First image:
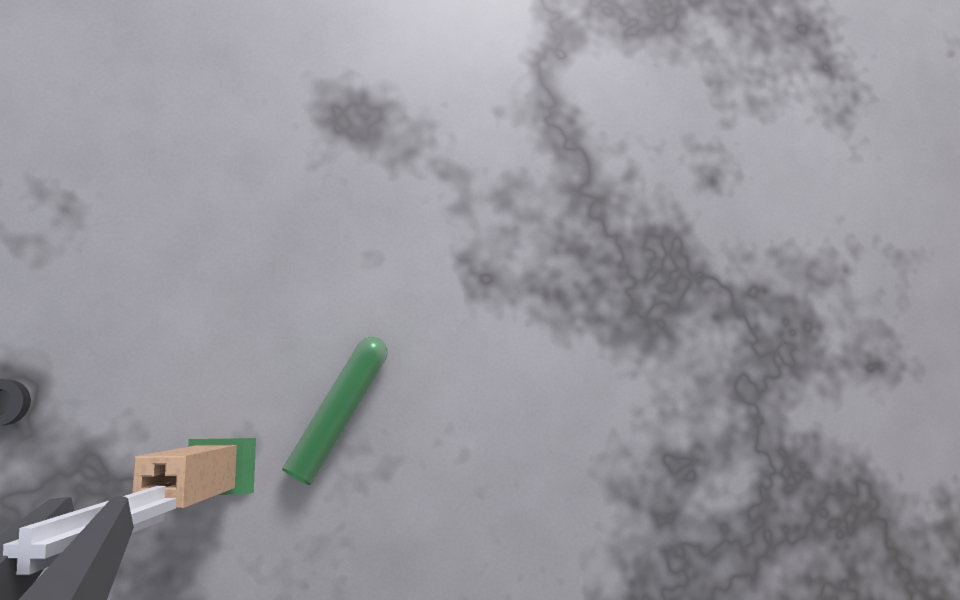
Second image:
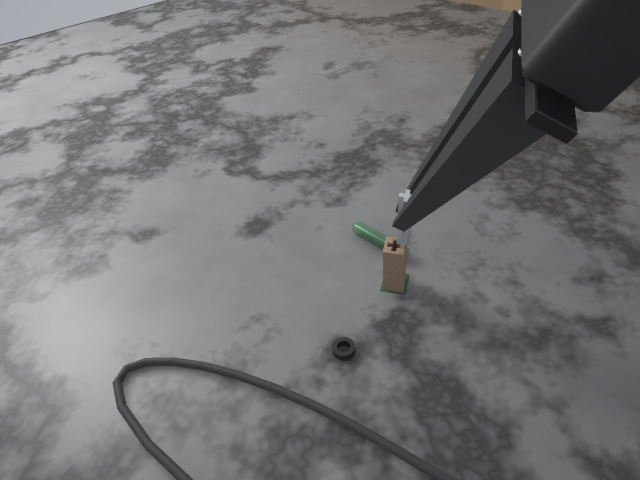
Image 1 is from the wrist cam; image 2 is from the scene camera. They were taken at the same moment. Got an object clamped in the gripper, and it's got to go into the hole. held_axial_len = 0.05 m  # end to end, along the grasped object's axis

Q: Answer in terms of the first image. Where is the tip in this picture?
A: (160, 503)
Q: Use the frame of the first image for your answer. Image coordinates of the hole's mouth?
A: (158, 482)
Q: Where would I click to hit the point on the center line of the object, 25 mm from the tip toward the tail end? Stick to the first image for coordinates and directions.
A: (102, 523)
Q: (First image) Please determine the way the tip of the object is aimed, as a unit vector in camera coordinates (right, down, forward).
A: [0.08, 0.11, 0.99]
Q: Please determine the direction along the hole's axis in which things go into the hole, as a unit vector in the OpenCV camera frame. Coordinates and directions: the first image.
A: [-0.03, 0.16, 0.99]
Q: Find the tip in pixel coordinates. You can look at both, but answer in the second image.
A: (403, 243)
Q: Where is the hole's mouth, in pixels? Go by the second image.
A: (394, 245)
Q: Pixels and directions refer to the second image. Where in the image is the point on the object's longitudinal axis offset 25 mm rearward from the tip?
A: (405, 220)
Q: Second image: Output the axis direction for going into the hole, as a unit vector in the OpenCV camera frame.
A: [0.12, 0.65, 0.75]
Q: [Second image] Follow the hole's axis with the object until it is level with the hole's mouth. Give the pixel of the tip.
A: (403, 244)
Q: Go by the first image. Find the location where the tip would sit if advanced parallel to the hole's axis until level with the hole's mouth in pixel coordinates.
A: (162, 502)
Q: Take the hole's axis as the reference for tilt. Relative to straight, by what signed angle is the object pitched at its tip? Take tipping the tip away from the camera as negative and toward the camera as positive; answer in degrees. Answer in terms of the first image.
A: +7°
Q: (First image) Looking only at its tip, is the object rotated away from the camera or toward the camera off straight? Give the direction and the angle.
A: Toward the camera, 7°
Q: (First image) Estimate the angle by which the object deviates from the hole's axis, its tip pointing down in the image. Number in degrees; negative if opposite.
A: -1
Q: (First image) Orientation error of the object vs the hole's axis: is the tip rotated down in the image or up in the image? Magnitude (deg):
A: 1° up
